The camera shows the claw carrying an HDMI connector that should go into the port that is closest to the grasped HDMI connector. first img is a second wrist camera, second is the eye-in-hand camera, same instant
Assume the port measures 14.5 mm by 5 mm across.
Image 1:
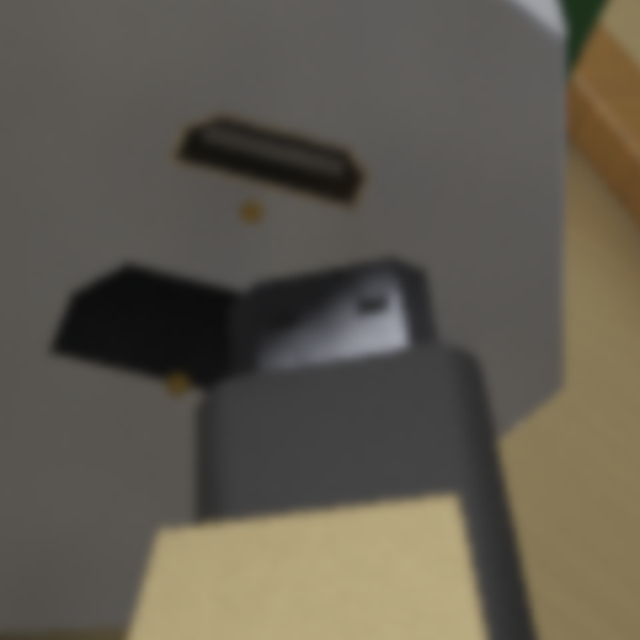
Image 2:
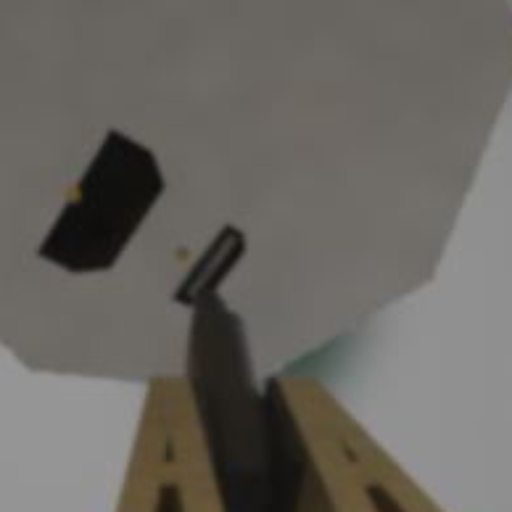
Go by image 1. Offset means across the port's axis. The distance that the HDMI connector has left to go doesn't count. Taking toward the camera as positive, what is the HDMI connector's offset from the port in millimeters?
-1.5 mm

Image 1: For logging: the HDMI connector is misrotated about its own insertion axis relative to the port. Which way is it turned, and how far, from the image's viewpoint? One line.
counterclockwise 29.1 degrees

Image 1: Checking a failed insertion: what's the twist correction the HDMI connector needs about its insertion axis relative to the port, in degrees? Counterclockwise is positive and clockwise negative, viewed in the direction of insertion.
-29.1°

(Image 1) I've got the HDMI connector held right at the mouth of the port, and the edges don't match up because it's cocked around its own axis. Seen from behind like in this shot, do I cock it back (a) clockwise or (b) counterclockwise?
a

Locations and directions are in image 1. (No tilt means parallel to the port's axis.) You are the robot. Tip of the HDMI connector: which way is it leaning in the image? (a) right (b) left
b

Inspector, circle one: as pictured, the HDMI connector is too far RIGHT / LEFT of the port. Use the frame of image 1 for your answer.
Right

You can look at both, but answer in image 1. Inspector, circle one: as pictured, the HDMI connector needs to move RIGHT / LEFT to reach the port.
Left

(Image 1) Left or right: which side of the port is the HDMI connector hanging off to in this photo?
right
